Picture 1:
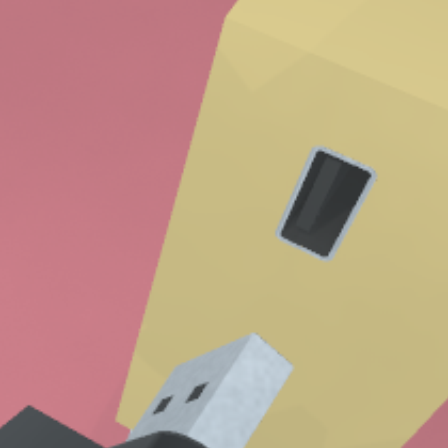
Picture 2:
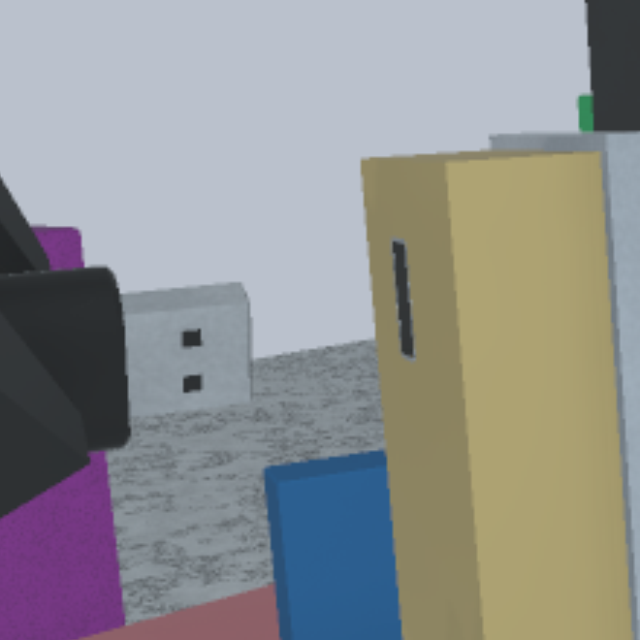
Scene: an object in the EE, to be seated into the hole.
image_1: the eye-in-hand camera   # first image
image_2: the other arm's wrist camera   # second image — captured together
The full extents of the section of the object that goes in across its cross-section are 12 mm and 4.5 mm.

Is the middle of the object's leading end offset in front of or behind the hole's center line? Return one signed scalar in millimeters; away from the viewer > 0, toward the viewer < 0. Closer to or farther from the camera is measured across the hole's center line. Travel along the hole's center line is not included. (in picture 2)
-0.4
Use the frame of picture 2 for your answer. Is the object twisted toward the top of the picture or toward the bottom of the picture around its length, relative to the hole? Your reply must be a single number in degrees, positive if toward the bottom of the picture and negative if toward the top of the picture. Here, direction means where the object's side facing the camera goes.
25
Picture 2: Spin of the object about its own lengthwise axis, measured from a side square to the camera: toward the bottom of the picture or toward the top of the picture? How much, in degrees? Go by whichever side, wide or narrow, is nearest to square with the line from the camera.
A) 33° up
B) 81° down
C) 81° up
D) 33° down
D
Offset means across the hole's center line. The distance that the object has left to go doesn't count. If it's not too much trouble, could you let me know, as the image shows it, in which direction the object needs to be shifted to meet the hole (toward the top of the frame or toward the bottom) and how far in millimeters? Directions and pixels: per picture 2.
Toward the top of the frame, 2.6 mm
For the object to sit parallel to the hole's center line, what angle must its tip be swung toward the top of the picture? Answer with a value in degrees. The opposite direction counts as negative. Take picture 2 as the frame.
0
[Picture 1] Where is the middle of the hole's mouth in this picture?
(322, 206)
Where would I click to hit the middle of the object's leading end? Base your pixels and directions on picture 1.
(232, 365)
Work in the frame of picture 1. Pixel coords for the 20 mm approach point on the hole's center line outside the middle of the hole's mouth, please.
(210, 376)
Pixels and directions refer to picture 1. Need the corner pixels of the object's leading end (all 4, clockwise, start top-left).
(175, 364), (255, 329), (296, 366), (212, 396)
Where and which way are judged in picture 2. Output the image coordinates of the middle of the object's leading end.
(246, 342)
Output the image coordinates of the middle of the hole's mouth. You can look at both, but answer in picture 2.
(403, 299)
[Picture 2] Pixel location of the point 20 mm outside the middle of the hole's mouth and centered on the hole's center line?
(208, 321)
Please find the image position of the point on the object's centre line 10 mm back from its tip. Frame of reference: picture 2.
(142, 354)
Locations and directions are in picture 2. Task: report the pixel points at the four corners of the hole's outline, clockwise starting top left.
(392, 241), (404, 243), (414, 358), (402, 353)
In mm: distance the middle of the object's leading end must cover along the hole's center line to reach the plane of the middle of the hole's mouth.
16.6 mm
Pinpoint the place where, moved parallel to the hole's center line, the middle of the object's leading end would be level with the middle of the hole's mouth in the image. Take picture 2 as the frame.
(407, 323)
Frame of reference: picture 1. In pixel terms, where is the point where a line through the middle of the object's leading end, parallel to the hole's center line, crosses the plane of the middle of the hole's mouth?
(322, 227)
